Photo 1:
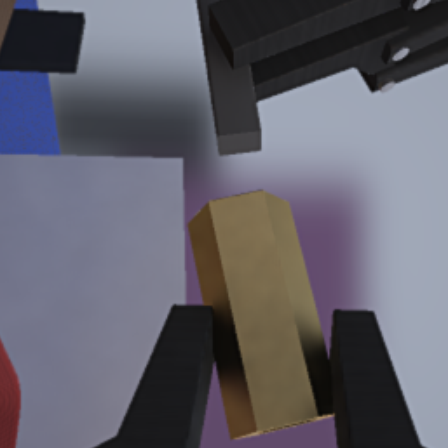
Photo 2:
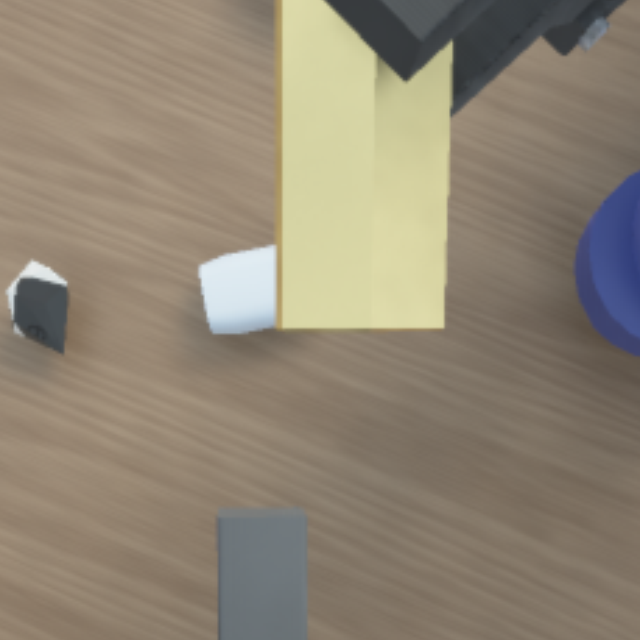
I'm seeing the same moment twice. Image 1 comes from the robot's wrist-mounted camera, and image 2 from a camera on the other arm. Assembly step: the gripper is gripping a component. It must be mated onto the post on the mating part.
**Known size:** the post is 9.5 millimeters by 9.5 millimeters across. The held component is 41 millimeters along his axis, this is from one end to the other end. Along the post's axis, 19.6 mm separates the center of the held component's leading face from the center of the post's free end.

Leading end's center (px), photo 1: (238, 211)
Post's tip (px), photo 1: (239, 143)
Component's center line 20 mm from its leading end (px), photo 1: (260, 311)
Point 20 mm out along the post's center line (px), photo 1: (253, 229)
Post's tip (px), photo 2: (261, 511)
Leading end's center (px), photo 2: (356, 331)
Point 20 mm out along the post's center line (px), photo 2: (259, 326)
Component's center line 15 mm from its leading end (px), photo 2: (358, 189)
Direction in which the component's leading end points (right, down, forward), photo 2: [0.00, 0.98, 0.20]
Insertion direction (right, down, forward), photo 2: [0.01, 0.99, 0.13]
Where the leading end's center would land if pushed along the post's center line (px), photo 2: (355, 508)
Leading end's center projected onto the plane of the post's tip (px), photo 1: (224, 121)

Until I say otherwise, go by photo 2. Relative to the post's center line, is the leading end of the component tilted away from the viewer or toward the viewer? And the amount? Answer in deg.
4° away

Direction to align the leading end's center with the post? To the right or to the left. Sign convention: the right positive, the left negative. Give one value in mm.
-10.4

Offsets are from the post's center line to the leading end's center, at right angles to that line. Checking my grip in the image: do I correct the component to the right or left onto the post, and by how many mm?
Left, 10.4 mm

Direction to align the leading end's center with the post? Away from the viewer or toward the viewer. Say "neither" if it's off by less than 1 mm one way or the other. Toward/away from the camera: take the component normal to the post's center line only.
Toward

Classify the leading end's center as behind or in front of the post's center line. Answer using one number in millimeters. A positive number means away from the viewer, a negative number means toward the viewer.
3.7

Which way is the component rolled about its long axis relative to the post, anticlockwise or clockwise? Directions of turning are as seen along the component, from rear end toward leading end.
Anticlockwise

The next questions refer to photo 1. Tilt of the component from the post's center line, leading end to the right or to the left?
Left
